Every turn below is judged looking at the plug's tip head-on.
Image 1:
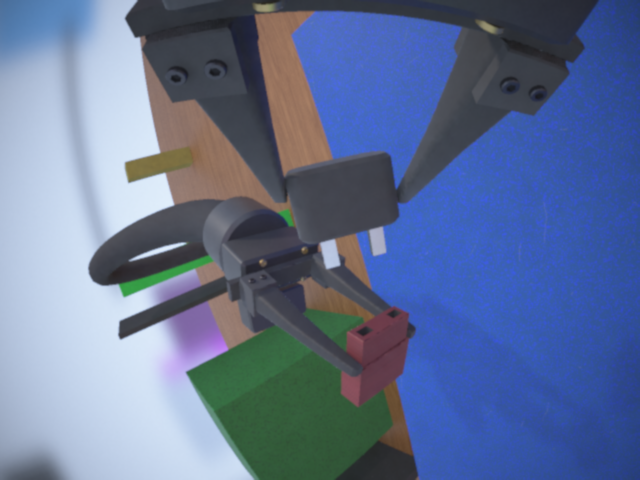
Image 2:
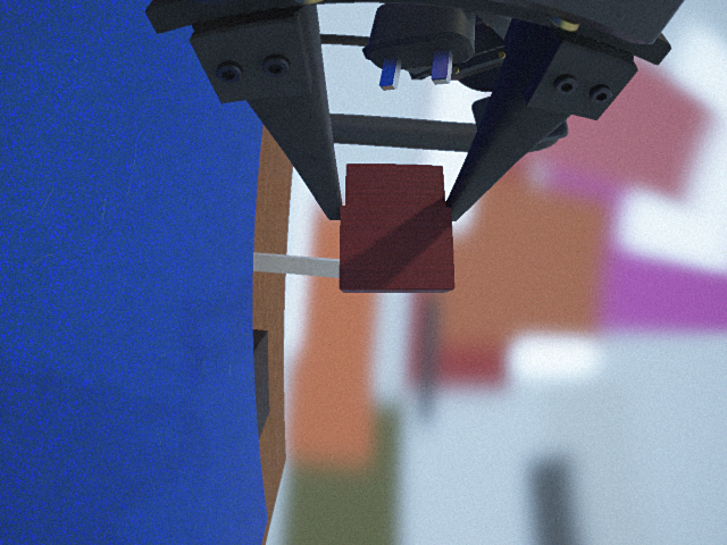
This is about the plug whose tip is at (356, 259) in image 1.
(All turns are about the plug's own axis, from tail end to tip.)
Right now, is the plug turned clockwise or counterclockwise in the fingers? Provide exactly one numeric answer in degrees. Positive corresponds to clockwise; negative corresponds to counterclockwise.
8.9
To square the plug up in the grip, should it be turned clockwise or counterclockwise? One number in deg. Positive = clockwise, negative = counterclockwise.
-8.9
